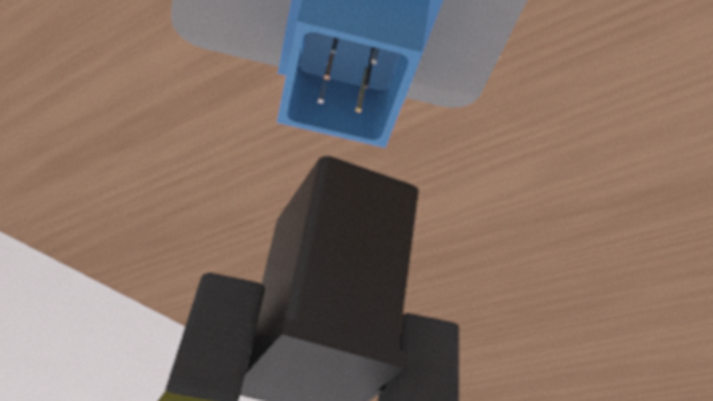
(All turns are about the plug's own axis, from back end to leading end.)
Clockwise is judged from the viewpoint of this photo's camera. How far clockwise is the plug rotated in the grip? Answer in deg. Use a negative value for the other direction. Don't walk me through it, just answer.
+10.9
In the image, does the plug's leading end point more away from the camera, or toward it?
Away
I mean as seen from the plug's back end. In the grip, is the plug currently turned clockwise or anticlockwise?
Clockwise
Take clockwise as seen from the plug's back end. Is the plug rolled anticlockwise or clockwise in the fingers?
Clockwise
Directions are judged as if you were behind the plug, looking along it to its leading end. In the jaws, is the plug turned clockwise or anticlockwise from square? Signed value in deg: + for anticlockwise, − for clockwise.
-10.9
